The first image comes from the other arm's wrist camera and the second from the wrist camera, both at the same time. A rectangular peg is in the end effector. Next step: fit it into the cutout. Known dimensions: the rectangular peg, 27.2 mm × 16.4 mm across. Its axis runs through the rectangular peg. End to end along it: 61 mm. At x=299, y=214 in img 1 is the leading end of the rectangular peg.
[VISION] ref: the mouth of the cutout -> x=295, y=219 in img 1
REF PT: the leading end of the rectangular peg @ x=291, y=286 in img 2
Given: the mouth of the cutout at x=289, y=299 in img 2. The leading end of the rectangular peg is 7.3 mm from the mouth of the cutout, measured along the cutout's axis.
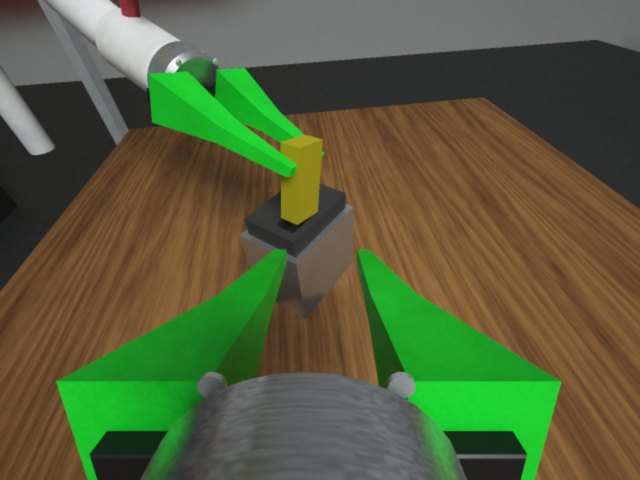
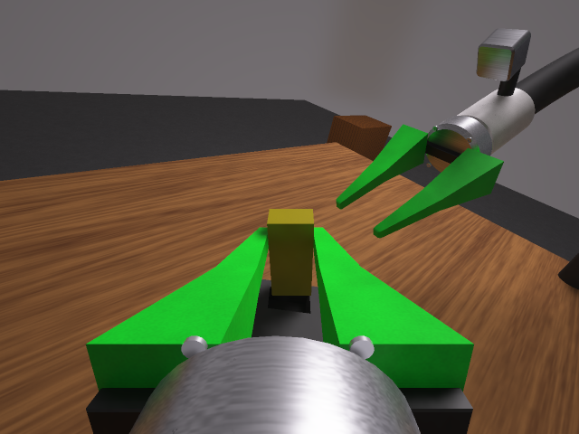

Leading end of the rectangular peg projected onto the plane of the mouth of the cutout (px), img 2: x=290, y=293
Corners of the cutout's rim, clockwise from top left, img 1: x=275, y=225, x=297, y=205, x=315, y=213, x=293, y=233
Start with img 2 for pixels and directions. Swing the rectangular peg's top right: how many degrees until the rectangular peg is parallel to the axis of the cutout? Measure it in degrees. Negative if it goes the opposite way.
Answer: 11.3
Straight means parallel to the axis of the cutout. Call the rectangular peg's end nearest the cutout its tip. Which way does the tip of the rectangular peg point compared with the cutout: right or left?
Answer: Right
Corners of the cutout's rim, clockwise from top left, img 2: x=270, y=286, x=309, y=291, x=310, y=313, x=267, y=308
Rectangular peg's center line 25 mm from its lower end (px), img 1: x=300, y=186
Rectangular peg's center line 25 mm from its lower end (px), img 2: x=291, y=260
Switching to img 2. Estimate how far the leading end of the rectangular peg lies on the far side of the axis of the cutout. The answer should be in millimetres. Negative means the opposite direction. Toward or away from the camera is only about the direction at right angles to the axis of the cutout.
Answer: 6
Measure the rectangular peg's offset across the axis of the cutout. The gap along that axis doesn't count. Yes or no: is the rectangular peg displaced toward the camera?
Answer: No
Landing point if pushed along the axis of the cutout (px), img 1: x=300, y=221
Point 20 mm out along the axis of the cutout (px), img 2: x=295, y=280
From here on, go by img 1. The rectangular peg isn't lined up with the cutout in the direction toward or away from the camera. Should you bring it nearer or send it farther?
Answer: Farther
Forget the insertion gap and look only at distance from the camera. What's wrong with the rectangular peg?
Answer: Too close to the camera.
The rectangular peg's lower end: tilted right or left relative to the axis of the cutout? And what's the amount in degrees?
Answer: 8.3° left
